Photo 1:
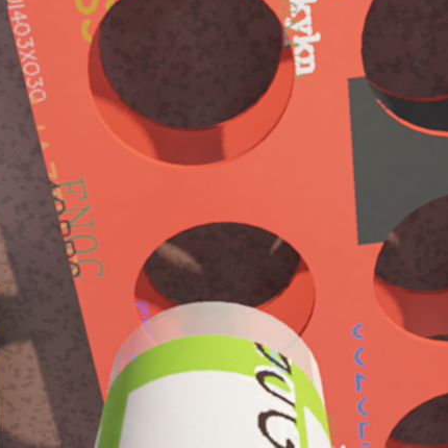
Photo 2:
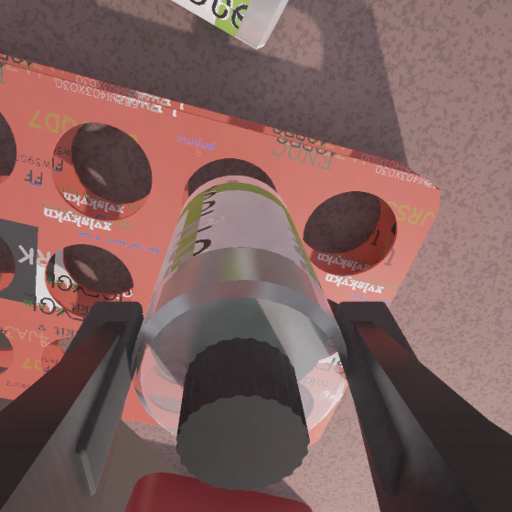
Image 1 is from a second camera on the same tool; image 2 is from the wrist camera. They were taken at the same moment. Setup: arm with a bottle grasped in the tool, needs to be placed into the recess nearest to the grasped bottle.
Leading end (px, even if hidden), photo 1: [215, 380]
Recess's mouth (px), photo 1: [224, 300]
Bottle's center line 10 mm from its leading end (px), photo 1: [213, 422]
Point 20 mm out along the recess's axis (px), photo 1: [228, 363]
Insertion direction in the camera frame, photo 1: [0.01, -0.40, 0.92]
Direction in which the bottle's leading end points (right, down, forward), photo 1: [0.06, -0.39, 0.92]
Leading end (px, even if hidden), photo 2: [234, 228]
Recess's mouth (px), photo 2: [230, 206]
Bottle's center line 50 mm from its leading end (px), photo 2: [238, 311]
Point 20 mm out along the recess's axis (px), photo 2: [229, 226]
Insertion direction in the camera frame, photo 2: [0.00, -0.43, 0.90]
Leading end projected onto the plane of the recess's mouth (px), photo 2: [235, 201]
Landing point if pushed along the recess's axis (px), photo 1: [211, 295]
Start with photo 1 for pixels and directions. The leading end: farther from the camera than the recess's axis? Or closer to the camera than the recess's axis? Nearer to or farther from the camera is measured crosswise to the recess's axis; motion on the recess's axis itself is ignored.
Closer
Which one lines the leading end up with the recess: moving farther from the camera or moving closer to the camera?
Farther
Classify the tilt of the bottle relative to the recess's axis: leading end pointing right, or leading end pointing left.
Right
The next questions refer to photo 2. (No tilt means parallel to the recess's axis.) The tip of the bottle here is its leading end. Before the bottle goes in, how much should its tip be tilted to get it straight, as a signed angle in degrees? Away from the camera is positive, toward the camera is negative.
-3°
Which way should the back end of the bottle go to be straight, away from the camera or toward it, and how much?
Away from the camera, 3 degrees.
